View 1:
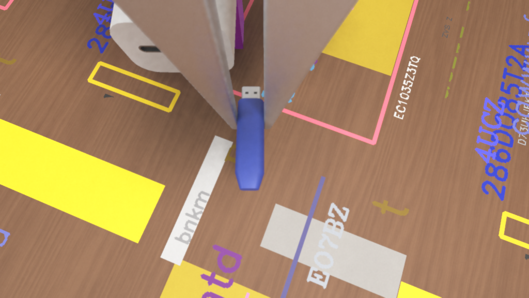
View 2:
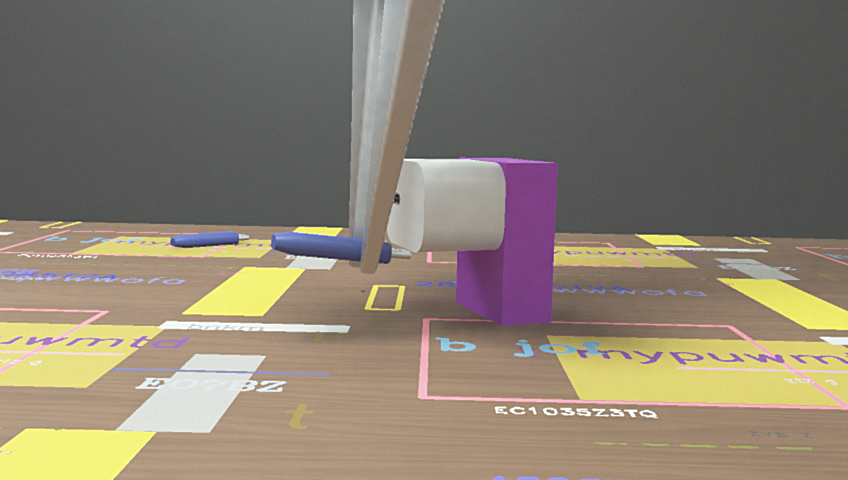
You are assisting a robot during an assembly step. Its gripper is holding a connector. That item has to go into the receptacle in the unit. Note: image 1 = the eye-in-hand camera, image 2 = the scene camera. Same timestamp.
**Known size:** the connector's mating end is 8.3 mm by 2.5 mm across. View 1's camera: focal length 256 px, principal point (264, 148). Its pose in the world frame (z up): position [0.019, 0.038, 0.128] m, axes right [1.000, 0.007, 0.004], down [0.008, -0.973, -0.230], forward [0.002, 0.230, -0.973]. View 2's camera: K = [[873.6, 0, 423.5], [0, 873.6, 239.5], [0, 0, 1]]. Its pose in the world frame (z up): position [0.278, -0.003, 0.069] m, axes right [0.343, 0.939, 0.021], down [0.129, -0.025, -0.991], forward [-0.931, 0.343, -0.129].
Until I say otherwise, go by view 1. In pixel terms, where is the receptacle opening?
(152, 49)
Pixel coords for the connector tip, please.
(251, 87)
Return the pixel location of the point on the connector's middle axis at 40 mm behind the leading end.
(249, 179)
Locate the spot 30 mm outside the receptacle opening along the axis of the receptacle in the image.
(143, 124)
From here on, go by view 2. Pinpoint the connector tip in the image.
(407, 254)
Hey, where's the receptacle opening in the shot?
(395, 198)
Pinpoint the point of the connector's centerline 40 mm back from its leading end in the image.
(285, 242)
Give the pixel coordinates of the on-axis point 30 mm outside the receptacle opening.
(314, 199)
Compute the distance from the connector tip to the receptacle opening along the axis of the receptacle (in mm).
8 mm
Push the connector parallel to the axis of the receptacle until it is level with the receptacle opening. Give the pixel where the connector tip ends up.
(430, 253)
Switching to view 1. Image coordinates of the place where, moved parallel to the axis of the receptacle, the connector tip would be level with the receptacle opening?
(251, 70)
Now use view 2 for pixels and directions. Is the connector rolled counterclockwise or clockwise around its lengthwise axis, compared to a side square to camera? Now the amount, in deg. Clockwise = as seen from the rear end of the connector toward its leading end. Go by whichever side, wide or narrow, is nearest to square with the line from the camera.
Clockwise, 6°
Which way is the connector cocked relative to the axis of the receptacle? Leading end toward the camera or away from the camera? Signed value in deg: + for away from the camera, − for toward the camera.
1
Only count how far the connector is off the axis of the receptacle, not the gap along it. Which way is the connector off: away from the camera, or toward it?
toward
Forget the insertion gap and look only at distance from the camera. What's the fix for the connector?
Move it away from the camera.
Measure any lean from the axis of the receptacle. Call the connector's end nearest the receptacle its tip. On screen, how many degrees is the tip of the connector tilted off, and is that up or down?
7°, down
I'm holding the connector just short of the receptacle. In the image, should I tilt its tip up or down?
Up
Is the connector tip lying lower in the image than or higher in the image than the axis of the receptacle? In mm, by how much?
Lower, 19 mm
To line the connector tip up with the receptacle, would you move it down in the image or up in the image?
Up
